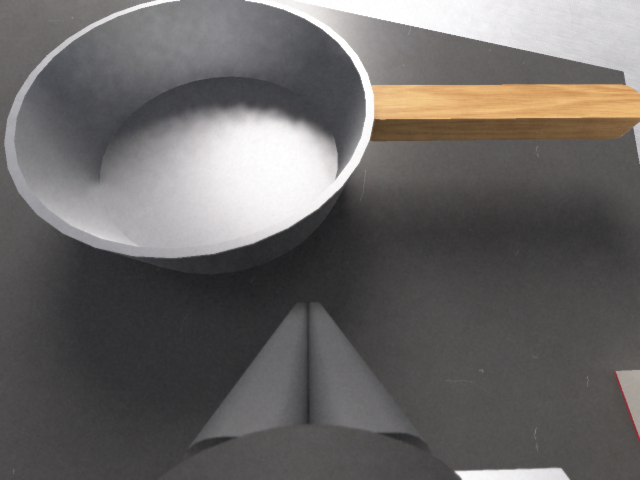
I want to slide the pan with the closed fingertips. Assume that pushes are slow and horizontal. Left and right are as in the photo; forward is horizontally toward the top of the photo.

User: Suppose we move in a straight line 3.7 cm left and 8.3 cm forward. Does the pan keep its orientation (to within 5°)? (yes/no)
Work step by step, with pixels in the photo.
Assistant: The push goes from (308, 320) to (238, 152).
In the photo, it goes mostly up.
The center of mass is at (236, 141).
The push's line passes through the center of mass.
Pushing up, through the center of mass, slides it with almost no turn.
Answer: yes

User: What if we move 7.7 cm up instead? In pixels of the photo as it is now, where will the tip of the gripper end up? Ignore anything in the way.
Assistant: (308, 235)
